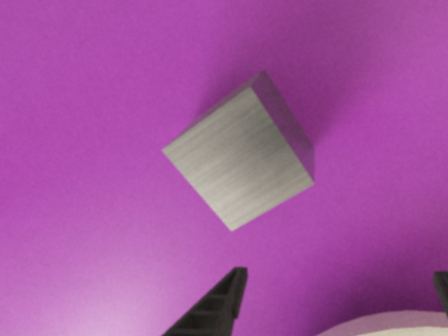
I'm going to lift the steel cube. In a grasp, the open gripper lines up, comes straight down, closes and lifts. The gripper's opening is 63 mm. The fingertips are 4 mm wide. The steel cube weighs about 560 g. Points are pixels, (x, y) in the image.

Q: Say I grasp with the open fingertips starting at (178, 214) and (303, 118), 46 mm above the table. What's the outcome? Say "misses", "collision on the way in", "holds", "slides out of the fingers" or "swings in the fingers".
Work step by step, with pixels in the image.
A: Way in: clear.
Between the pads: nothing. They close 4 mm short of it.
Answer: misses
